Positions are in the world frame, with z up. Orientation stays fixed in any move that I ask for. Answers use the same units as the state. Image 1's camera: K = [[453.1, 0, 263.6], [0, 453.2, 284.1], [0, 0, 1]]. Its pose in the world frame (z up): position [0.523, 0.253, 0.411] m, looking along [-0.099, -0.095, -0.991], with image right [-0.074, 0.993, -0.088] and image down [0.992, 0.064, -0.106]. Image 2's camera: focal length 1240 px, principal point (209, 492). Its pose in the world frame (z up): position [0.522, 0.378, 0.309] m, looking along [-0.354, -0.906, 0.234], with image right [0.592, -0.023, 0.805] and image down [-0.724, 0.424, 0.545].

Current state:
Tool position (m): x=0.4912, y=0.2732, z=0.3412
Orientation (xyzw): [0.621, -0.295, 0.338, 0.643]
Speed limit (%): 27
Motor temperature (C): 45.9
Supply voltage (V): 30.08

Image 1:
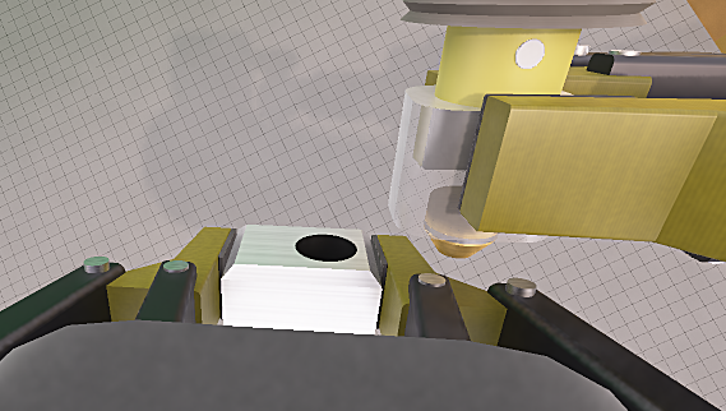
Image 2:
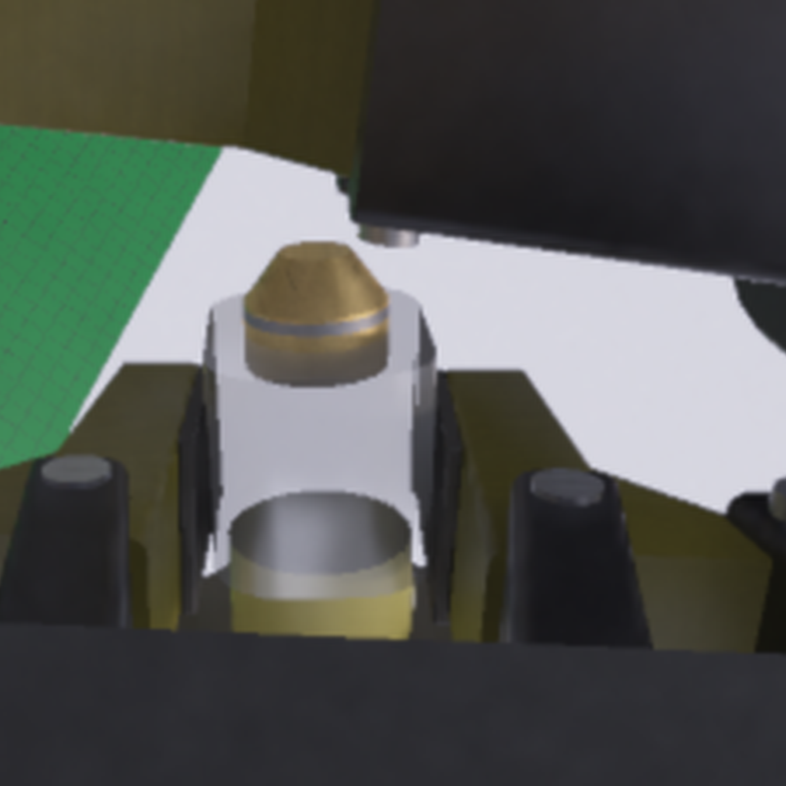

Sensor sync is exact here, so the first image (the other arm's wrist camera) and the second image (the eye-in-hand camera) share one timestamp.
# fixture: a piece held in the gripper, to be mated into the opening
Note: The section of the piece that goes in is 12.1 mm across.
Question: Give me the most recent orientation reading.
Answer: [0.621, -0.295, 0.338, 0.643]
